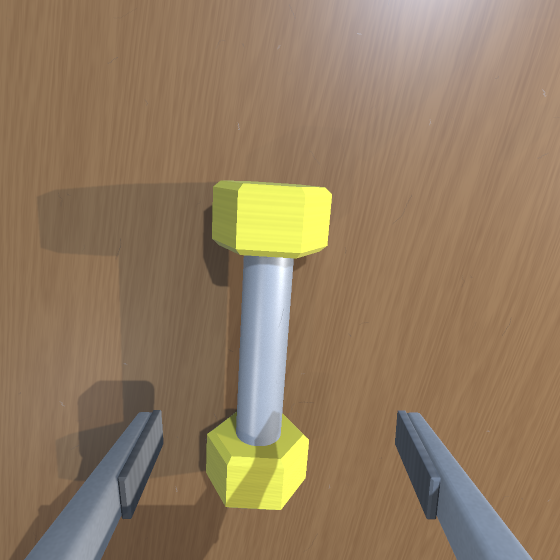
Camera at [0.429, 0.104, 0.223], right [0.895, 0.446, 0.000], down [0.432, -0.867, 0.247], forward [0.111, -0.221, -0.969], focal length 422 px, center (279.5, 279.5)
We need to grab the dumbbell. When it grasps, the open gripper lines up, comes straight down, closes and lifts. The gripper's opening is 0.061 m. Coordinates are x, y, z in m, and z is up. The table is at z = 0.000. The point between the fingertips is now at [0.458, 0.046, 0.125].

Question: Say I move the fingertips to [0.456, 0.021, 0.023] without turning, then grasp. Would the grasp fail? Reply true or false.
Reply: false
